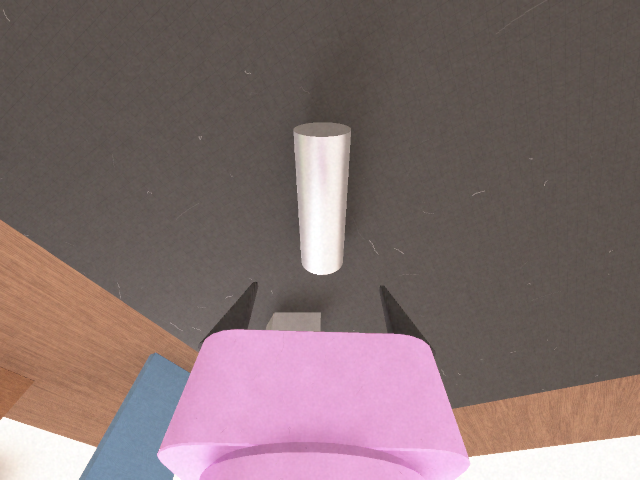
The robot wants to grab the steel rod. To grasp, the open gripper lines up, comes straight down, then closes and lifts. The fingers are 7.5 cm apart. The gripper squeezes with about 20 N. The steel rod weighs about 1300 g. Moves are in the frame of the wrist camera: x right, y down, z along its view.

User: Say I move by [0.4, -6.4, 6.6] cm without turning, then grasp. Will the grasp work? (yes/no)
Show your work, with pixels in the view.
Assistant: Open fingertips: [280, 198] and [366, 200]
Their height above the table: 1.4 cm
Way in: clear.
The fingers overlap it by 2.7 cm from their tips.
Width at the pads: 4.1 cm
Once gripped, the pads press on it head-on.
Weight: about 1300 g
Center of mass: [322, 205], 0.2 cm horizontally from the middle of where it's gripped
The pads can hold that.
Answer: yes
